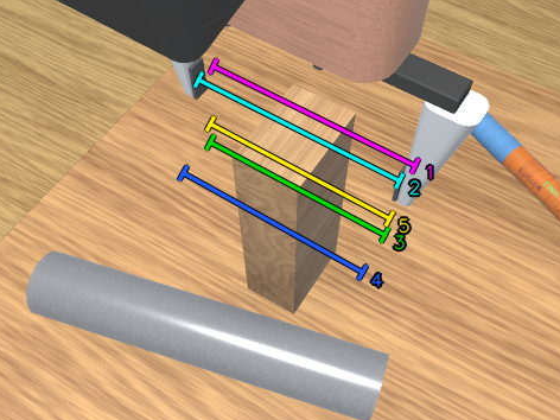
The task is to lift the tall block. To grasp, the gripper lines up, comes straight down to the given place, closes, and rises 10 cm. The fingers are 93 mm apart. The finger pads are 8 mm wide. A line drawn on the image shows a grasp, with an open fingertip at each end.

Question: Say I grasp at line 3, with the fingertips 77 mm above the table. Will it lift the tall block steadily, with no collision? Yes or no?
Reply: Yes
